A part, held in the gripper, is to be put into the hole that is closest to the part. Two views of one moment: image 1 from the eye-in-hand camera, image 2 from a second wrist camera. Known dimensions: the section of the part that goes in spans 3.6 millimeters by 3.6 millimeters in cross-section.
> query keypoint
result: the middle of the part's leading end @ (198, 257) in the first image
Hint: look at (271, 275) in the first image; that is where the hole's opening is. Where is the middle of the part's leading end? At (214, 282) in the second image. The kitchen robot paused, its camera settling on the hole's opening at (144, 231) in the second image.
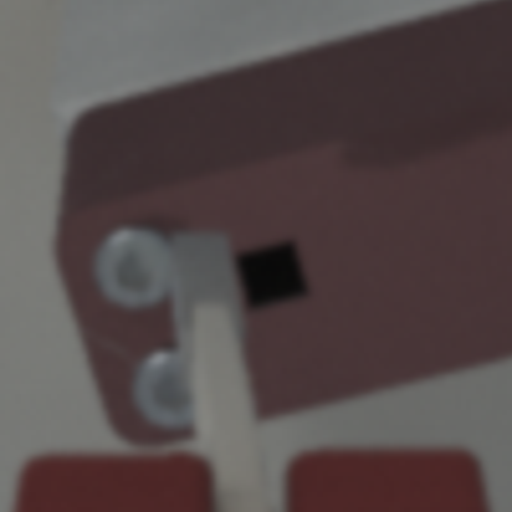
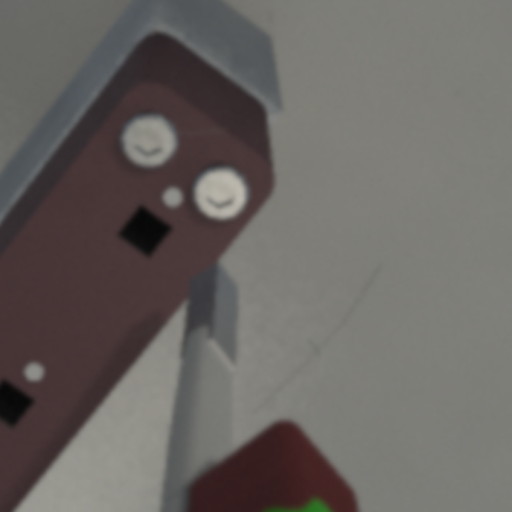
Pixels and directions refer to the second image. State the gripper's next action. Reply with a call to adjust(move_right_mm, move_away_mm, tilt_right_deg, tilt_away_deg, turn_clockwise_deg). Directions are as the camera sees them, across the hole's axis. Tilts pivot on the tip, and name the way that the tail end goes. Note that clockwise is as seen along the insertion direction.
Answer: adjust(-7.6, -0.8, 2, -2, -17)

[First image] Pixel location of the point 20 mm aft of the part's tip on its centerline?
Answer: (217, 377)

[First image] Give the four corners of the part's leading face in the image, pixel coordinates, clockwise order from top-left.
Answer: (171, 231), (226, 231), (224, 282), (170, 282)

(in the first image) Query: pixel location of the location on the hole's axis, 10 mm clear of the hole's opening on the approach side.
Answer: (276, 330)

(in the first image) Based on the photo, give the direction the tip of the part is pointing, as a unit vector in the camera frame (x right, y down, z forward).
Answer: [-0.05, -0.43, 0.90]

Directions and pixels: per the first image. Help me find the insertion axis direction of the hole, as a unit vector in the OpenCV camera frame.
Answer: [0.00, -0.43, 0.90]

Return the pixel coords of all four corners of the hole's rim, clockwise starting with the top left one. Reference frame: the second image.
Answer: (141, 206), (171, 228), (148, 256), (118, 234)

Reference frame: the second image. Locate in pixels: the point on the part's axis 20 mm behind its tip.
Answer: (206, 380)

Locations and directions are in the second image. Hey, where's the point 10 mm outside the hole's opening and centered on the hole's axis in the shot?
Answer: (140, 267)

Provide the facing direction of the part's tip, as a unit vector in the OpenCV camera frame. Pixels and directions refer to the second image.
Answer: [0.04, -0.26, 0.96]

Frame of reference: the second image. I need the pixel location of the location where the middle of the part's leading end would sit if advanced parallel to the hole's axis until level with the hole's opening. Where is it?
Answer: (214, 243)

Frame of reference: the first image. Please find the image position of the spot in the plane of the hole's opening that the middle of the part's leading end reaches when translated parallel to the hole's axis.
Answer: (197, 200)
